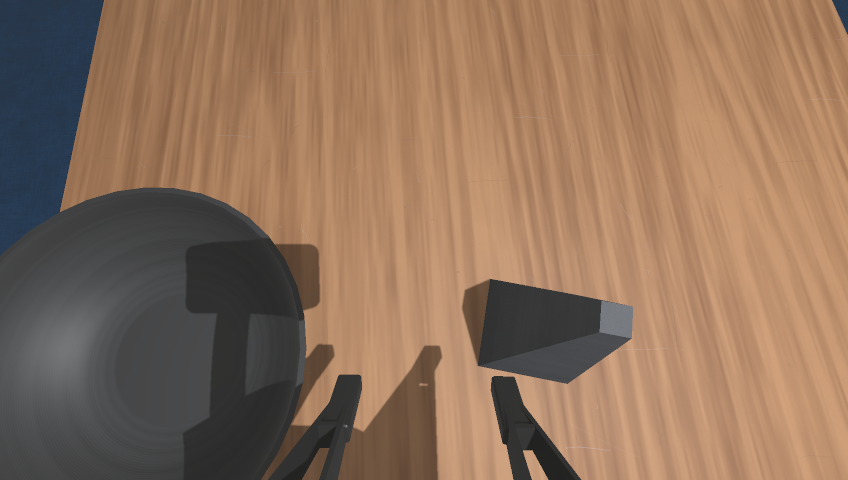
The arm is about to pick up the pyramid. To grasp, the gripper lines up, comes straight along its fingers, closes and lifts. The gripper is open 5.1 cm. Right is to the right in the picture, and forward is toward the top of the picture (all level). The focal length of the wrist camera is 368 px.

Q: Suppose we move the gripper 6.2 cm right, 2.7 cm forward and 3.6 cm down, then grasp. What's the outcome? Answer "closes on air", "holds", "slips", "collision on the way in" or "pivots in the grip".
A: holds

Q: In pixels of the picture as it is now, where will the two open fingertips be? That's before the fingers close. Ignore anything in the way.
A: [498, 318] and [599, 319]

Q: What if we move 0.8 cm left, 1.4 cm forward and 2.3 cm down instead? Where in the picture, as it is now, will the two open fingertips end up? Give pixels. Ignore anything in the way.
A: [354, 344] and [463, 345]

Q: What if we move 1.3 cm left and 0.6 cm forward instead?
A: [330, 364] and [458, 366]
